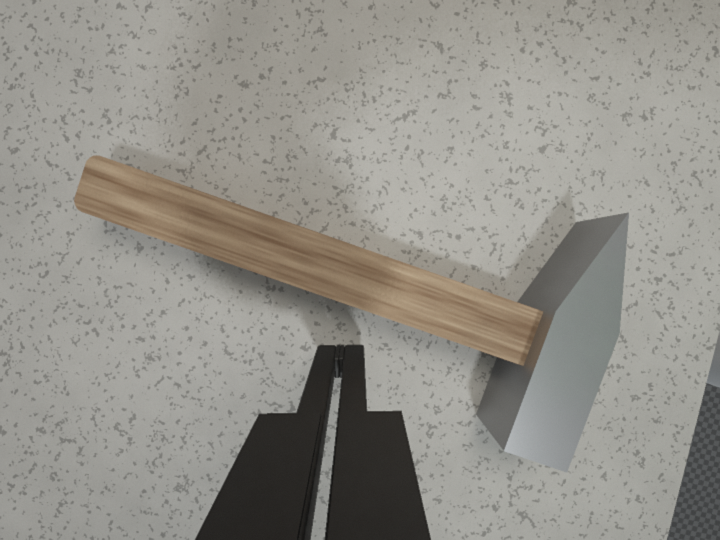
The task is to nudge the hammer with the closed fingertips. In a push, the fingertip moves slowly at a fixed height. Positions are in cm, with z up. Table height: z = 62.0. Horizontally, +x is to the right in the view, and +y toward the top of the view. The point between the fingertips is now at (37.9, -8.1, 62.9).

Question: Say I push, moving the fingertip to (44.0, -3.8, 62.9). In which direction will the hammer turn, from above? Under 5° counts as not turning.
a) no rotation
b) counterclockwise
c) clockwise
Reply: c
